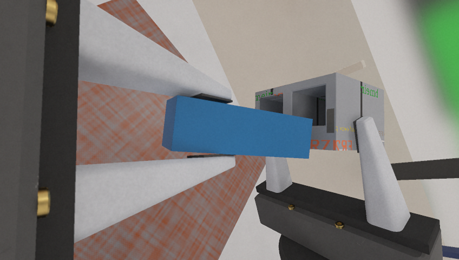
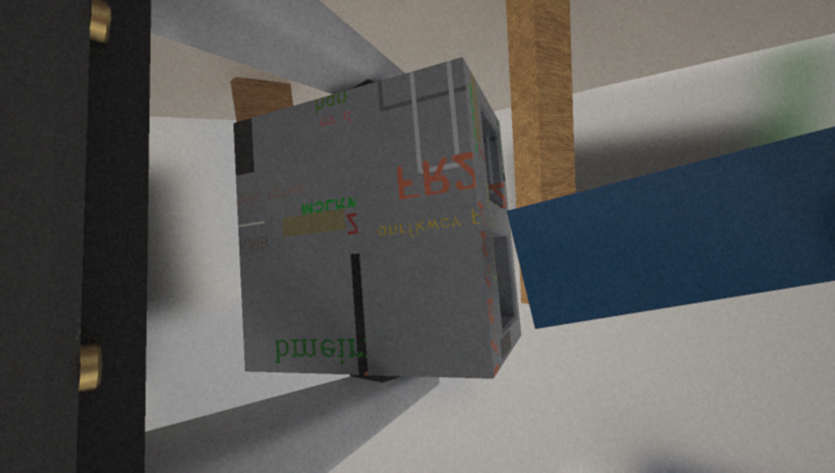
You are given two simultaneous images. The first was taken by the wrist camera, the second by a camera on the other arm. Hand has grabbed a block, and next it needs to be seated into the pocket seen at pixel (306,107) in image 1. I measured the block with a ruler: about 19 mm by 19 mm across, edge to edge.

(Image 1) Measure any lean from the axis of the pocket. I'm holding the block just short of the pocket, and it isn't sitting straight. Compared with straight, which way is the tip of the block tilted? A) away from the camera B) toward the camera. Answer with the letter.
B
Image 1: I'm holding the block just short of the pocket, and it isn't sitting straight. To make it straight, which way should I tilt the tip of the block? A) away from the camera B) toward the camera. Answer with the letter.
A
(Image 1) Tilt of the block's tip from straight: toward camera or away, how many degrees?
Toward, 8°
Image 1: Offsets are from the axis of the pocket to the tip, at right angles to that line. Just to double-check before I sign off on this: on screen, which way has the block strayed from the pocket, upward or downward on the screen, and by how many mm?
Downward, 16.3 mm
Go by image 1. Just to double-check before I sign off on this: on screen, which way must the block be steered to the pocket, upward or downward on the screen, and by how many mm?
Upward, 16.3 mm
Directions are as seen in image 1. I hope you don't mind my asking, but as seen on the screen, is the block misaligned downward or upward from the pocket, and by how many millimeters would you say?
Downward, 16.3 mm
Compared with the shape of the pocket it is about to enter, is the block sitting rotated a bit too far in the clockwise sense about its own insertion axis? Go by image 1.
Yes
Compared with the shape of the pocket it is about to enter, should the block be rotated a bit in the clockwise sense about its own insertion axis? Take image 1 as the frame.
No
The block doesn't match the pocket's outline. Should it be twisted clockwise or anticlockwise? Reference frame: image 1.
anticlockwise
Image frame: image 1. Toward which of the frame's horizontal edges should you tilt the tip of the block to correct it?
Toward the top edge
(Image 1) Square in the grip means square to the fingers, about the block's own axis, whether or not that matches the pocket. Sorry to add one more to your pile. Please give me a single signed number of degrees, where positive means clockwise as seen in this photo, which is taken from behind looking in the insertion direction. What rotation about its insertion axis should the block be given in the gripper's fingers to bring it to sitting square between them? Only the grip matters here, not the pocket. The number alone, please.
-9
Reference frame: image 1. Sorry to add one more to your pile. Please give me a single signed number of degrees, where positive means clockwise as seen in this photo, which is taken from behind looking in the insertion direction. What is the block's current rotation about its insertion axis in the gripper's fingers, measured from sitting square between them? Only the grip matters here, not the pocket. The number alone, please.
9
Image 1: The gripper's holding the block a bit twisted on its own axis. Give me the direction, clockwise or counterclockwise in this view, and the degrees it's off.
Clockwise, 9°
